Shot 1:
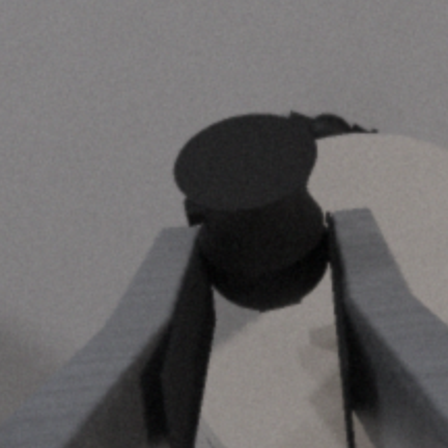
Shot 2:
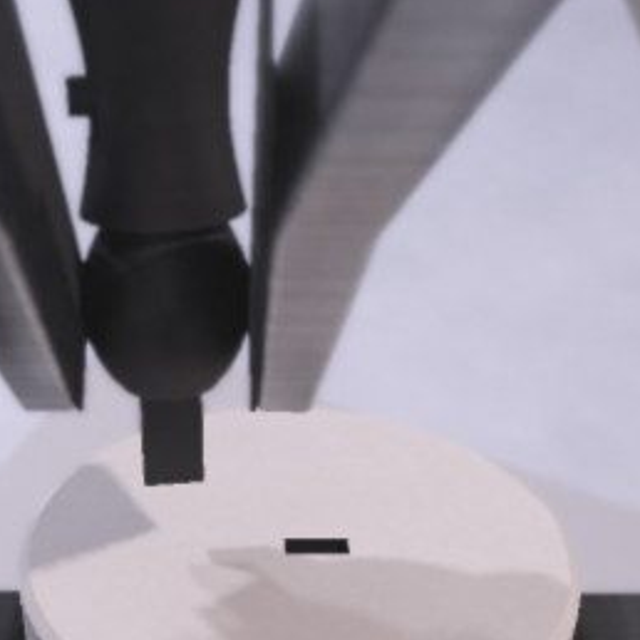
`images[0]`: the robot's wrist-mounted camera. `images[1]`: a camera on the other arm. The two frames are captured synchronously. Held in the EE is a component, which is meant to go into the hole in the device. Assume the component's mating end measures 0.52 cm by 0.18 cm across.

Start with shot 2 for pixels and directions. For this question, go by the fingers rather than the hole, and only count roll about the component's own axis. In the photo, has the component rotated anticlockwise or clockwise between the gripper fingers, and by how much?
It has rotated 8° anticlockwise between the fingers.
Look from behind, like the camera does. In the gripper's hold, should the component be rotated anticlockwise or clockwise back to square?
It should be rotated clockwise by 8 degrees.
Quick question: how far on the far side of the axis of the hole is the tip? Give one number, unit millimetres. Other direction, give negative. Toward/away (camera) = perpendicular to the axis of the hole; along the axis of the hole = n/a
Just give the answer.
1.2
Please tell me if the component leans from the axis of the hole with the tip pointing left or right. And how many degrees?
0°
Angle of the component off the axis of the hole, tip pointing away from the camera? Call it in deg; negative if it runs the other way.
1
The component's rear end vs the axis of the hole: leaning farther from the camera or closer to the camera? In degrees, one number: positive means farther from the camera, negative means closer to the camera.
-1
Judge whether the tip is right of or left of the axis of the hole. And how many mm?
12.6 mm left
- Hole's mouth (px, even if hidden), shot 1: [384, 317]
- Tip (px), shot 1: [279, 301]
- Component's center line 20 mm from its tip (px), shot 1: [265, 243]
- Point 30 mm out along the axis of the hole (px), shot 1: [388, 226]
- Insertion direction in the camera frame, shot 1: [-0.04, 0.50, 0.87]
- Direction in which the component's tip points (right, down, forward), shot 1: [-0.03, 0.48, 0.88]
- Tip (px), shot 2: [173, 478]
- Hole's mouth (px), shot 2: [316, 546]
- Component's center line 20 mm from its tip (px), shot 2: [165, 262]
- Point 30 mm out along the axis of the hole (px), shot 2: [334, 219]
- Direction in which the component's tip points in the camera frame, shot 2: [0.01, 0.84, 0.55]
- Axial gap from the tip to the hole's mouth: 6.2 mm
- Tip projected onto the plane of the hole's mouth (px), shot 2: [175, 536]
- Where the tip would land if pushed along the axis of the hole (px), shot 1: [282, 317]
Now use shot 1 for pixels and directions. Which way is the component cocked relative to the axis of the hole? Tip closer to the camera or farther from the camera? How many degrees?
1° farther
